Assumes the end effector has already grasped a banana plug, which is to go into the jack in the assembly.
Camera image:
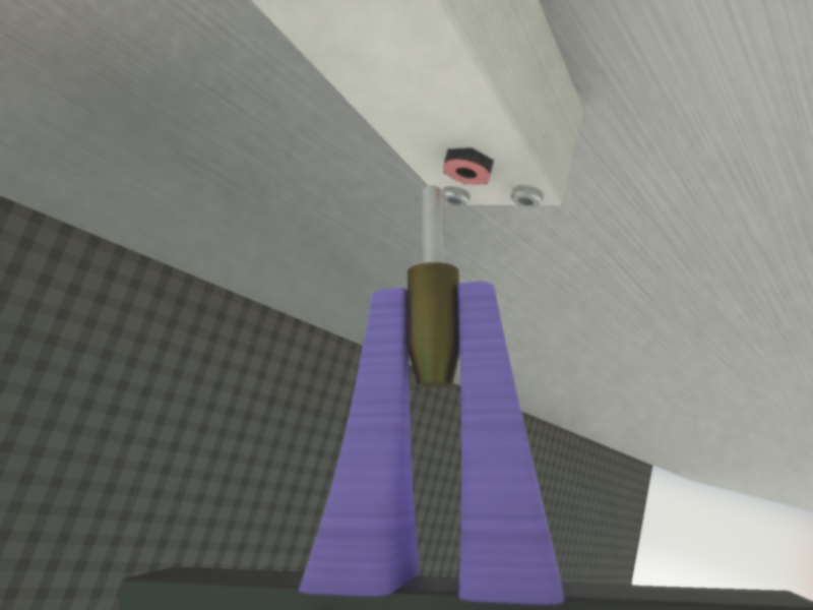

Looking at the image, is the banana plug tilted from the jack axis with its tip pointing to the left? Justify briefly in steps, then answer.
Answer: Tip at [431, 188]
30 mm back along its center line: [434, 332]
If it were straight, that would be at [390, 329]
The difference has a component of 42.2 px to the right
At about 5.33 px/mm, that's 42.2 / 5.33 = 7.9 mm
Its rear end leans asin(7.9 / 30) = 15° that way, so its tip points to the left
Final answer: yes
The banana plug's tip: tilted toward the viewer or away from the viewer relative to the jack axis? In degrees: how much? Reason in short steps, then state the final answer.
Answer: If it were straight, the banana plug would be seen about 66° from end-on
It's seen about 61° from end-on
Its rear end leans 66 - 61 = 5° toward the viewer, so its tip points away from the viewer
Final answer: away, 5°
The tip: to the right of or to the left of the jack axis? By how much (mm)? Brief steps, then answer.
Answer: Tip at [431, 188], jack at [466, 172]
Gap along the axis ≈ 3.6 mm
Pushed straight in, it lands at [436, 172]
Its miss has a component of 28.8 px to the left
Scale that way ≈ 5.0 px/mm
Offset = 28.8 / 5.0 = 5.8 mm
Final answer: left, 5.8 mm
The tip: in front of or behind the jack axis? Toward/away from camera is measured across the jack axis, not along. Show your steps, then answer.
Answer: Tip at [431, 188], jack at [466, 172]
Gap along the axis ≈ 3.6 mm
Pushed straight in, it lands at [436, 172]
Its miss has a component of 7.9 px away from the viewer
Scale that way ≈ 2.28 px/mm
Offset = 7.9 / 2.28 = 3.5 mm
Final answer: behind
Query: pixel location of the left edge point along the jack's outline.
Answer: [455, 169]
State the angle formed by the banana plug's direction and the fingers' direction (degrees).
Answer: 0°
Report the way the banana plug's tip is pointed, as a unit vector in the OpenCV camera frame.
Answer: [0.00, -0.95, 0.30]
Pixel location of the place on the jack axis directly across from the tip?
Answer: [461, 189]
